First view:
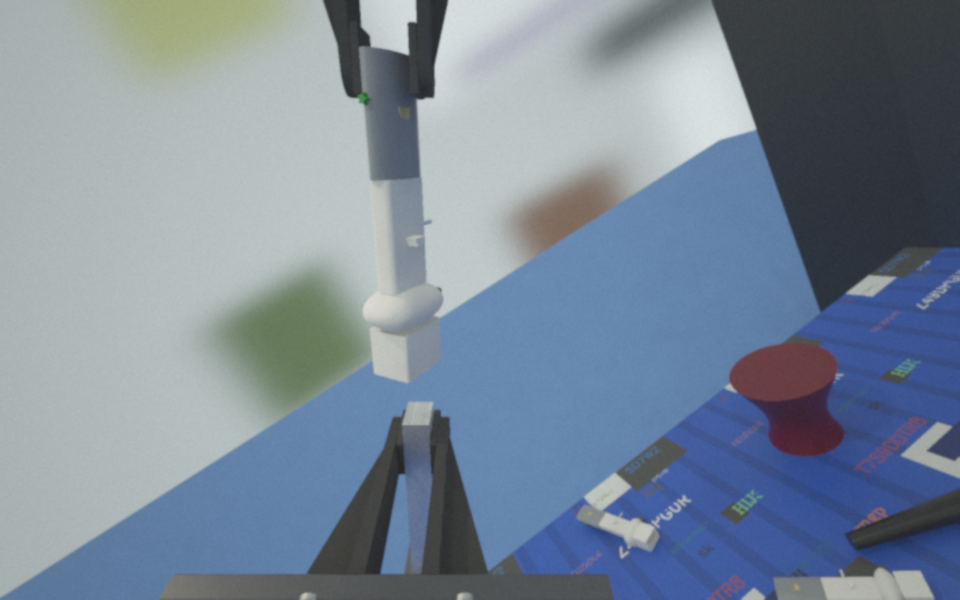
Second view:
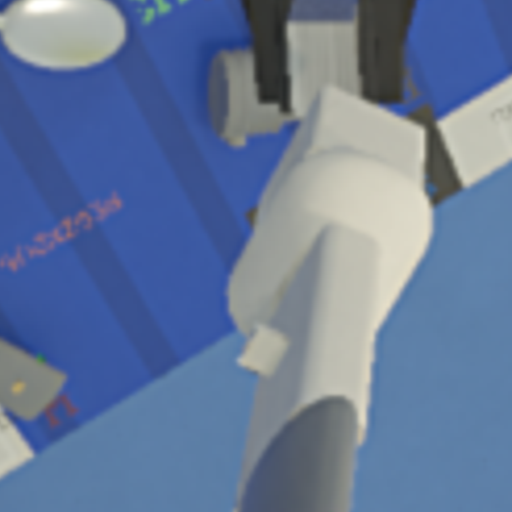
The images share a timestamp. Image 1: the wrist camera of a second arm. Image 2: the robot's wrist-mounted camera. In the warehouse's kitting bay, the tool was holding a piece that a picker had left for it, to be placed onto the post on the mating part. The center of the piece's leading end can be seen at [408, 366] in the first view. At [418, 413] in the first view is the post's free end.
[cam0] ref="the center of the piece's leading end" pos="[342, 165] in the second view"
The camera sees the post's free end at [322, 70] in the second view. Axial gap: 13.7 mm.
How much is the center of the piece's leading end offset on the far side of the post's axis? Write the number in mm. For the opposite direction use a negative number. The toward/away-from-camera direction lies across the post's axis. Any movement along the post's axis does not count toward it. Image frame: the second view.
5.6
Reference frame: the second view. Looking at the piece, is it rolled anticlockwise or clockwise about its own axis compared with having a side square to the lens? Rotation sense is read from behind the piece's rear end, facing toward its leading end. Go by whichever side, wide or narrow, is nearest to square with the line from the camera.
Clockwise
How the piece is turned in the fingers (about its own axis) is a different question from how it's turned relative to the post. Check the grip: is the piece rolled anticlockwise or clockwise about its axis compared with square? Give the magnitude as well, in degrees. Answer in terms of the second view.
28° clockwise
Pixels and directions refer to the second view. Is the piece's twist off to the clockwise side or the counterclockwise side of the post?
clockwise
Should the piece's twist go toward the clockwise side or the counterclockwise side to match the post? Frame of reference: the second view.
counterclockwise
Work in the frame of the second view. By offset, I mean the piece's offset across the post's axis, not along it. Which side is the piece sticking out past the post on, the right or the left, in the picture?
right
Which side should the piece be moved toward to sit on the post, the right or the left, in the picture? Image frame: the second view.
left
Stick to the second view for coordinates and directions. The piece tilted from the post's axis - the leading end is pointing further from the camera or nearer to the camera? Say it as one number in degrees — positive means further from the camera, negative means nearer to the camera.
0
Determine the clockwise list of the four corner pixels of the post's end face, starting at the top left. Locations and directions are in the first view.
[408, 402], [433, 402], [428, 425], [402, 425]
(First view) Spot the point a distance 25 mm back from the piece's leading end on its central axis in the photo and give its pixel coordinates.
[404, 294]
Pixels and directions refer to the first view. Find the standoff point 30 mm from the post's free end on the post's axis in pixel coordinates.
[413, 328]
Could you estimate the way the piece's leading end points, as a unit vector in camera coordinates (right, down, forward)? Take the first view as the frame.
[0.01, 0.95, 0.32]
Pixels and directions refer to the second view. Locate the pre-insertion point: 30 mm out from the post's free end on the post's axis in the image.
[299, 186]
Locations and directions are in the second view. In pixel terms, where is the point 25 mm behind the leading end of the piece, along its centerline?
[326, 275]
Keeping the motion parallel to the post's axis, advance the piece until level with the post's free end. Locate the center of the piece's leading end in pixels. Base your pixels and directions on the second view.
[350, 114]
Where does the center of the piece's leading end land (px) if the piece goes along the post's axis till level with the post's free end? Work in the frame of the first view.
[410, 402]
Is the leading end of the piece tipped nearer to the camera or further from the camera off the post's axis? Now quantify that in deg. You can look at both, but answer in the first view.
0°
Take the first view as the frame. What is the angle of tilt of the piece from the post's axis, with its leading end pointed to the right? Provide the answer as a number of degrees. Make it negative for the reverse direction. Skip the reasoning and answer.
0
